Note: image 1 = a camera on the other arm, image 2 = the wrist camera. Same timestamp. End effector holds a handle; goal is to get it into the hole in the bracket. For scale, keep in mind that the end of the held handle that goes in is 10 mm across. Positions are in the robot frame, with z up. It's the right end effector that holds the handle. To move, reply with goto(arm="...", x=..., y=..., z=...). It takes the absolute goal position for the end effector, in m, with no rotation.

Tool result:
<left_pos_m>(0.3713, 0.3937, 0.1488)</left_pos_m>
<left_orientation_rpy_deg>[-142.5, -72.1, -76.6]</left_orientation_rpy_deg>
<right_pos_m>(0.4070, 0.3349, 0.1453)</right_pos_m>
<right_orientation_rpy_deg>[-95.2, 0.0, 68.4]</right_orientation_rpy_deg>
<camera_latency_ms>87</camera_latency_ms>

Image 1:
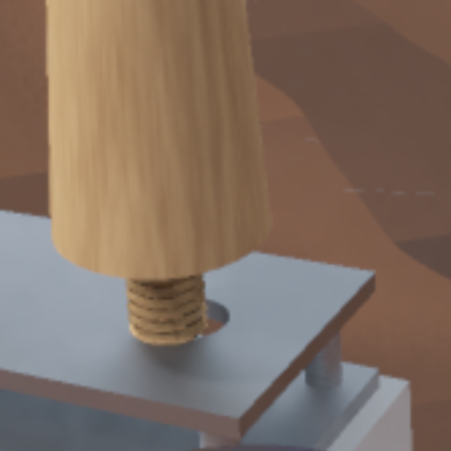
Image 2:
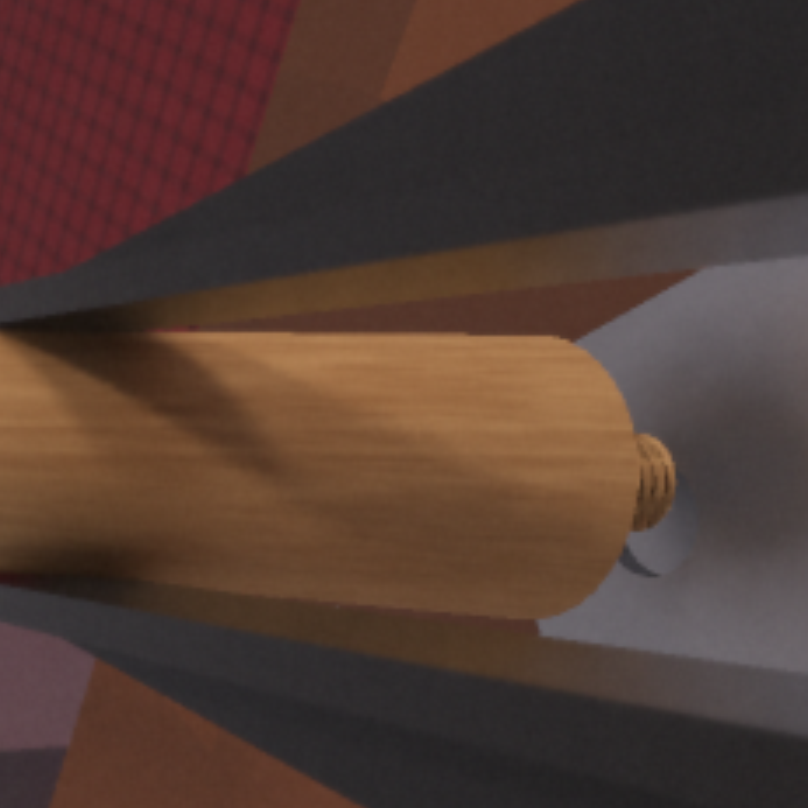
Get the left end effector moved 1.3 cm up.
goto(arm="left", x=0.3713, y=0.3937, z=0.1618)
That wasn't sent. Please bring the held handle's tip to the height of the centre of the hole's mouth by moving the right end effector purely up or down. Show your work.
Now at (0.4070, 0.3349, 0.1453)
Move by (0.0000, 0.0000, -0.0004)
x: 0.4070 + 0.0000 = 0.4070
y: 0.3349 + 0.0000 = 0.3349
z: 0.1453 - 0.0004 = 0.1449
Answer: goto(arm="right", x=0.4070, y=0.3349, z=0.1449)
